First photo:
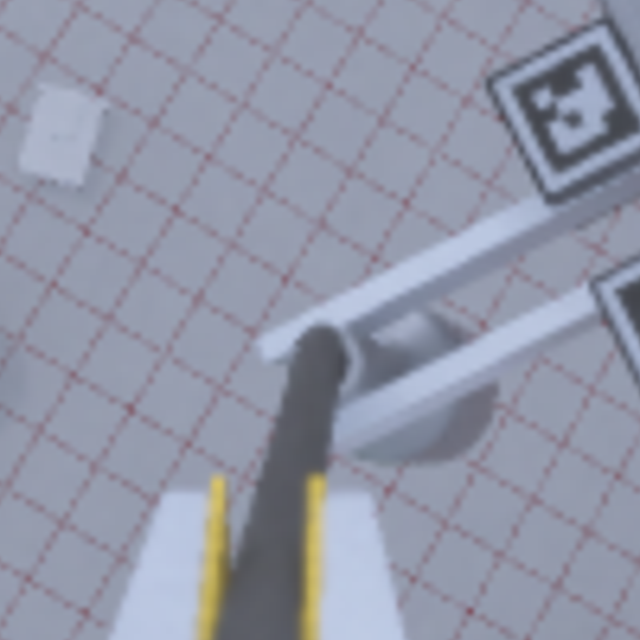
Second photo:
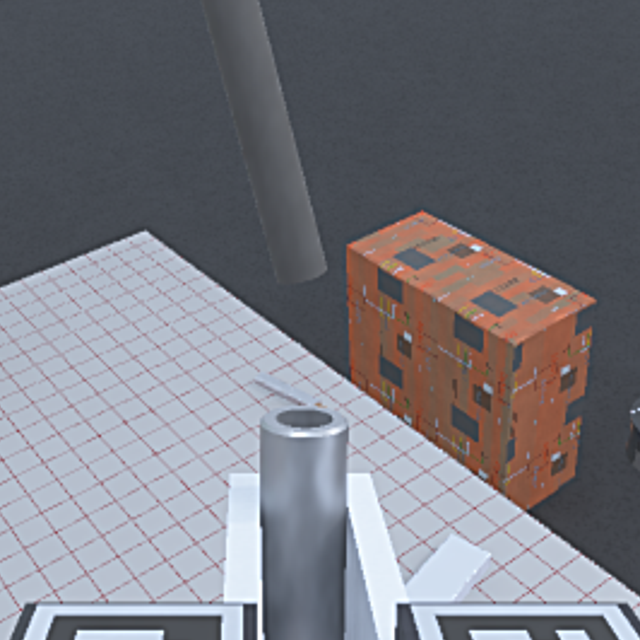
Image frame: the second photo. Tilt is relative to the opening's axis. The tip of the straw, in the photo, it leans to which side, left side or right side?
right
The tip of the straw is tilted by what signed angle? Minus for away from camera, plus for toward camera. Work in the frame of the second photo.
-5°
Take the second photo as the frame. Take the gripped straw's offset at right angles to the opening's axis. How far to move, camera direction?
3.0 mm away from the camera.
